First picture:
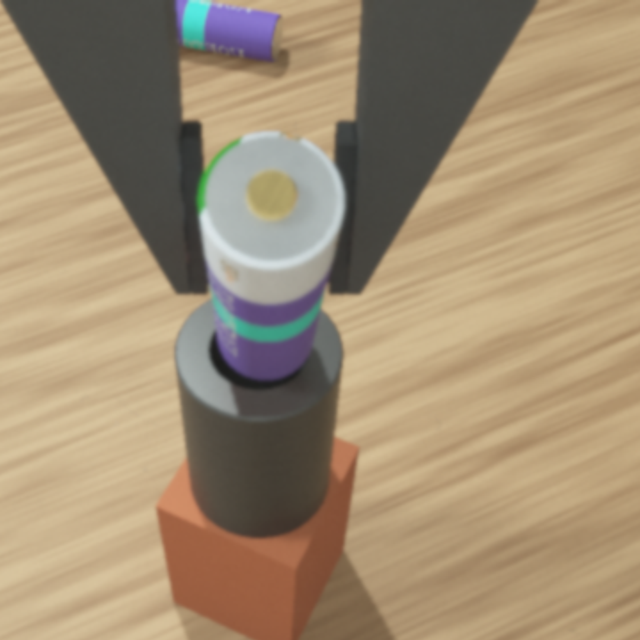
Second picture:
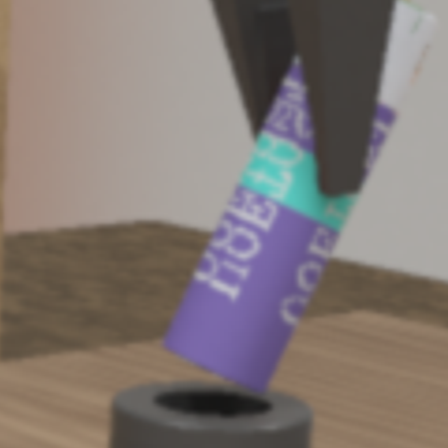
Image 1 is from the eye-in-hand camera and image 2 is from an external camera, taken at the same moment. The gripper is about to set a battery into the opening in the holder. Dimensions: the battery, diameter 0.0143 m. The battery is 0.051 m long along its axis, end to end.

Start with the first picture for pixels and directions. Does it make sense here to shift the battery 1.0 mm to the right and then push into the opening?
Not yet. That move goes the wrong way. Swing the battery's rear end 24° away from the viewer, pivoting on its tip. Move the battery 1.0 mm to the left. Then guide it straight in.
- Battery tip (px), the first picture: [265, 333]
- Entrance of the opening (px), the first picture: [258, 349]
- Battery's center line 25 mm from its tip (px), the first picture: [268, 279]
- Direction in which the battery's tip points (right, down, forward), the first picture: [-0.01, 0.17, 0.99]
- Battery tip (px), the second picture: [212, 371]
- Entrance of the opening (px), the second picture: [212, 403]
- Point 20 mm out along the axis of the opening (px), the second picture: [223, 244]
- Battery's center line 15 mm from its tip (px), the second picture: [264, 261]
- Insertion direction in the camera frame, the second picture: [-0.05, 0.94, 0.34]
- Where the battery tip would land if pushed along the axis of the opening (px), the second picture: [210, 401]
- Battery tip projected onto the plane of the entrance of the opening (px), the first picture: [265, 349]
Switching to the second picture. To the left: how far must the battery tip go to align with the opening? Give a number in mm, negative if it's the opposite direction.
-0.3
